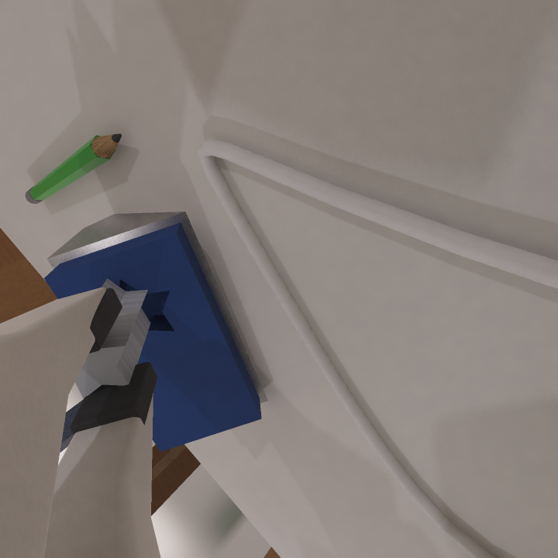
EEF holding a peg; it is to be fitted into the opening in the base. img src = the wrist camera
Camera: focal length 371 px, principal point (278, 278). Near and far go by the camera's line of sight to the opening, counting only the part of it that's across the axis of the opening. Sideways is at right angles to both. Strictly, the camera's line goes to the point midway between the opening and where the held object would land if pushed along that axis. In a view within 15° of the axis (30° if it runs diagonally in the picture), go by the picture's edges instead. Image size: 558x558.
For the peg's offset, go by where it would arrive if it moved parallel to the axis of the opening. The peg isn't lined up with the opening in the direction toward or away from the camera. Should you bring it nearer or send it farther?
Farther
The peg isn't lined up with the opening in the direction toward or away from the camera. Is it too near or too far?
Too near
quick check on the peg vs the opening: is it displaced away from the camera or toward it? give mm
toward the camera, 0.6 mm
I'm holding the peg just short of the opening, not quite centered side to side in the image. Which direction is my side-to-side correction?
Rightward.
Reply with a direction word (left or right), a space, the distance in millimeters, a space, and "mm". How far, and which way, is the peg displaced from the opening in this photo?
left 6.0 mm
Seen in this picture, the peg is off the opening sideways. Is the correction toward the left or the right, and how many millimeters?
Toward the right, 6.0 mm
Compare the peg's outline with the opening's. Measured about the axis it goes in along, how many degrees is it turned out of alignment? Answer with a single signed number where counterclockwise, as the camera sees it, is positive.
-4 degrees
